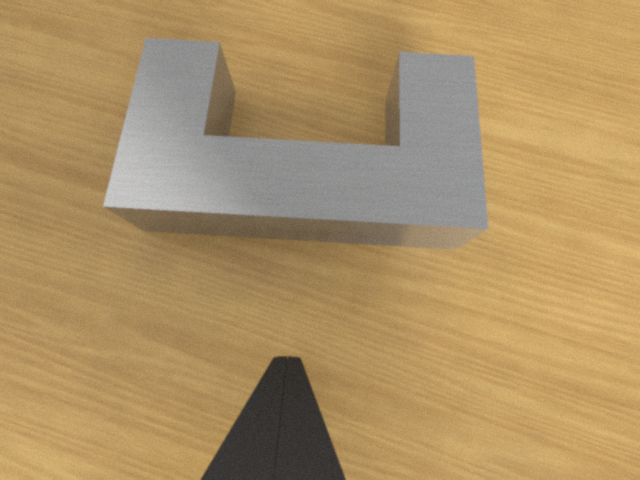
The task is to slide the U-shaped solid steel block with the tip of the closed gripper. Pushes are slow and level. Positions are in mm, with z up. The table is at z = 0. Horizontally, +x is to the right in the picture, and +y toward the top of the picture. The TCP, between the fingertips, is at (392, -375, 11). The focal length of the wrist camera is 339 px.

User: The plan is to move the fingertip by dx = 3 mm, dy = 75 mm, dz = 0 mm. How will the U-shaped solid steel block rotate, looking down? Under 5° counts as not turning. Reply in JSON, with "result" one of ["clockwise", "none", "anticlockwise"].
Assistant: {"result": "none"}

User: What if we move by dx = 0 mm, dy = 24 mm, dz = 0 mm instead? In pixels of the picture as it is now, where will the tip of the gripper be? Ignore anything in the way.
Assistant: (289, 290)
